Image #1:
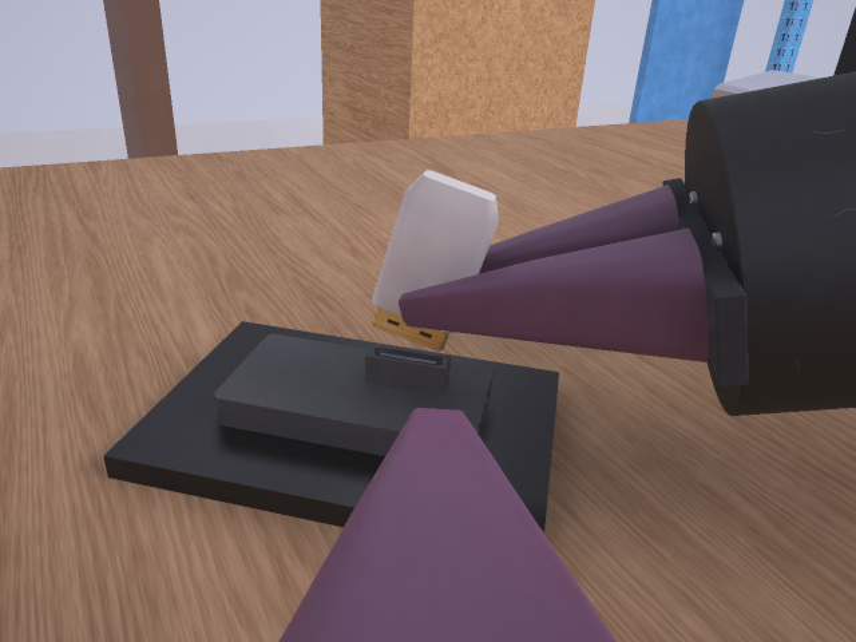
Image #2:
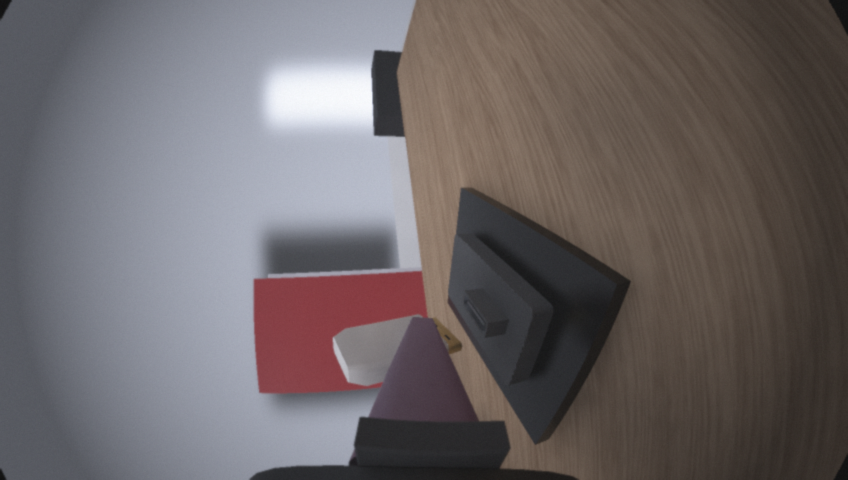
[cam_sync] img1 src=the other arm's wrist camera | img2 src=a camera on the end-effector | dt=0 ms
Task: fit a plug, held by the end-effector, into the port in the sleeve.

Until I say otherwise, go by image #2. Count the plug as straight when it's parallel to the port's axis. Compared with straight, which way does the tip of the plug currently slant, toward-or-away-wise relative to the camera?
Away from the camera
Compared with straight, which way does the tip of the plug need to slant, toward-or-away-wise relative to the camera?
Toward the camera
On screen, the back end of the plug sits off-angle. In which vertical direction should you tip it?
Up
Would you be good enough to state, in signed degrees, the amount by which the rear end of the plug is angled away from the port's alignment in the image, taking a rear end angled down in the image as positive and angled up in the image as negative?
+6°
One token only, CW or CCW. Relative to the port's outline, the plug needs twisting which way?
CW
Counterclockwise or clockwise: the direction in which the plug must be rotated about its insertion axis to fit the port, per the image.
clockwise
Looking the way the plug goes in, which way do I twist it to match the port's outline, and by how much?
Clockwise, 2°
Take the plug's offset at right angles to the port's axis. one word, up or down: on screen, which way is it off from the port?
down
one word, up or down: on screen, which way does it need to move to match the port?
up
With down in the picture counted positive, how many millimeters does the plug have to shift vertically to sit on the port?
-7.5 mm
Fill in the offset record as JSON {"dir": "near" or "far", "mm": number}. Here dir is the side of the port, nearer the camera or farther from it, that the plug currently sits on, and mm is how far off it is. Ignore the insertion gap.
{"dir": "far", "mm": 4.4}
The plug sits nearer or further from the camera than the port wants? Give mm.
Further, 4.4 mm.
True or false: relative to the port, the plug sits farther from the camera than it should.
True
